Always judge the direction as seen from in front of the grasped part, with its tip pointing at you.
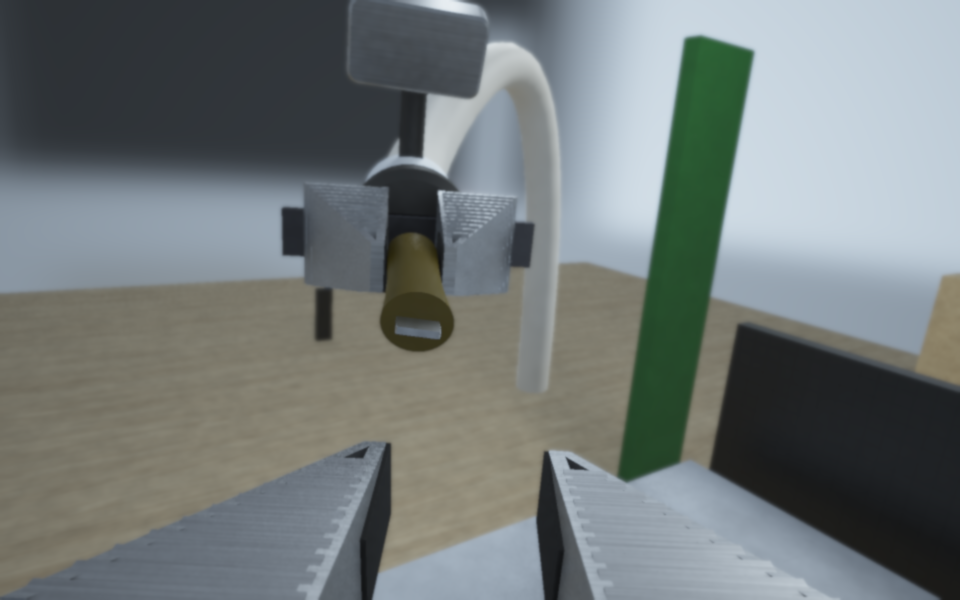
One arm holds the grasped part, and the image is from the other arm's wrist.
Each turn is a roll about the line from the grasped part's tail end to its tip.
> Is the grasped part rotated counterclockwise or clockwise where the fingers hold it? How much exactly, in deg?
6.0 degrees clockwise

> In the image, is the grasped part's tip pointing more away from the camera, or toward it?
Toward
